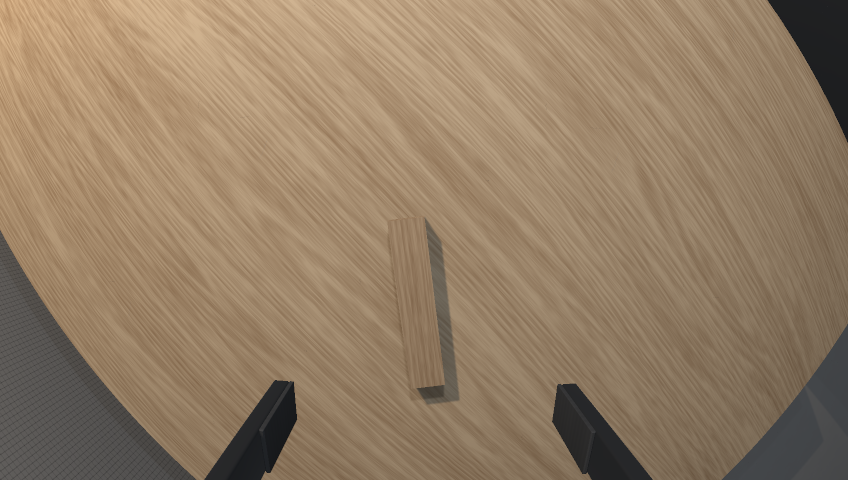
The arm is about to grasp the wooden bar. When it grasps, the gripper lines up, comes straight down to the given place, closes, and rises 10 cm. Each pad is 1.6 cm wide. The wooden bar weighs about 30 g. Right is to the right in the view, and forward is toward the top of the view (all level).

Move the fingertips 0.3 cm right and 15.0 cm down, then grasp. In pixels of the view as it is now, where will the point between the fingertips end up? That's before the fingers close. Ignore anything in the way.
(424, 302)

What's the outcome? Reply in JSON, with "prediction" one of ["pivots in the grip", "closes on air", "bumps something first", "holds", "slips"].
{"prediction": "closes on air"}

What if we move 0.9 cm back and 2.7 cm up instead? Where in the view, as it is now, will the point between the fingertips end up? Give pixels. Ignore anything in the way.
(428, 469)

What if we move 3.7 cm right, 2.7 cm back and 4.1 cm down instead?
(501, 412)
